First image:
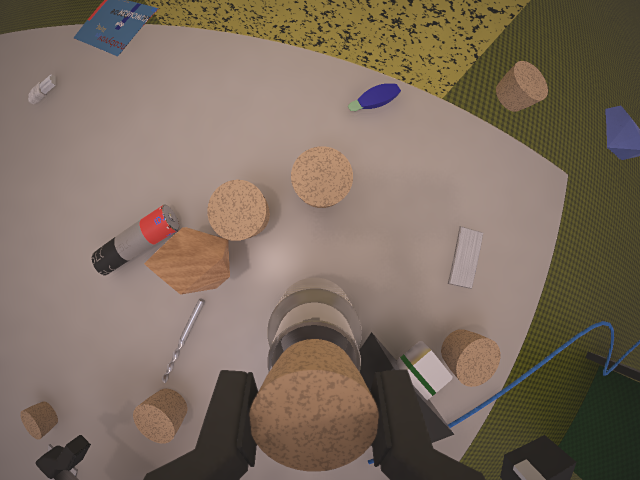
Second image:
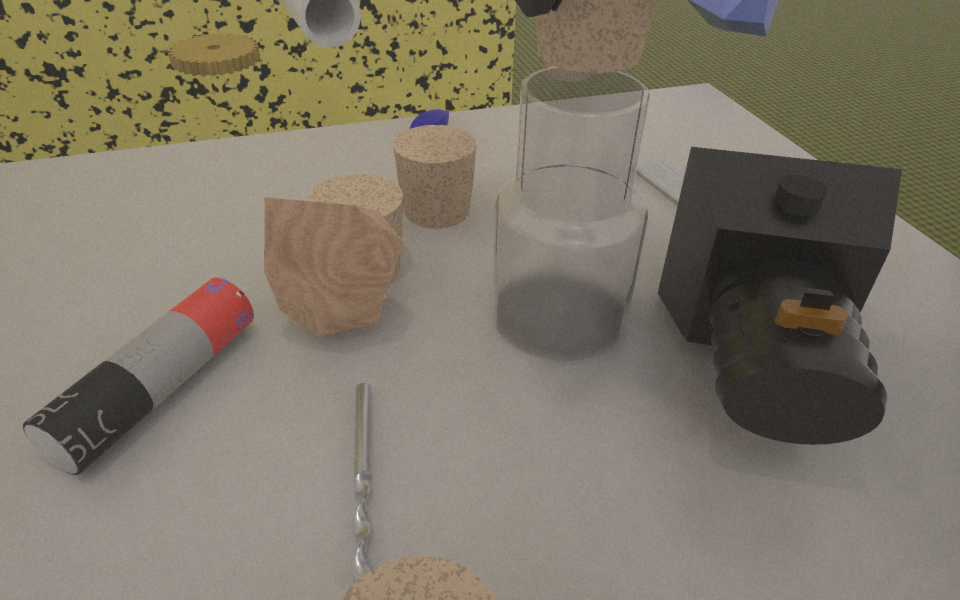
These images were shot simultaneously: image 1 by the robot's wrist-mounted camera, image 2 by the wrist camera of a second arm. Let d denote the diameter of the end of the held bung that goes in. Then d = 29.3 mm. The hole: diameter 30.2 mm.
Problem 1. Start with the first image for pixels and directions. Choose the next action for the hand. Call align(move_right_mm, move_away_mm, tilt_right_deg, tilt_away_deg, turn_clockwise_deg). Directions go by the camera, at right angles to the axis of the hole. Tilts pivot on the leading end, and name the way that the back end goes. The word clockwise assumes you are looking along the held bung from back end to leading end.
align(-0.1, 0.1, 0, 0, 0)
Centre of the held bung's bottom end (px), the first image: (314, 375)
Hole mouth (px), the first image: (314, 365)
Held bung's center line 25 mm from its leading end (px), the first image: (314, 416)
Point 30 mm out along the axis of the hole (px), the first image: (313, 409)
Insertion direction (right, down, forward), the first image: [0.00, -0.01, 1.00]
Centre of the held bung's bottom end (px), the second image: (588, 53)
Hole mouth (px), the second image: (585, 87)
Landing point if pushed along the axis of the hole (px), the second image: (584, 87)
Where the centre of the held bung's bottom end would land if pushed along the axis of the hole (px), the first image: (314, 364)
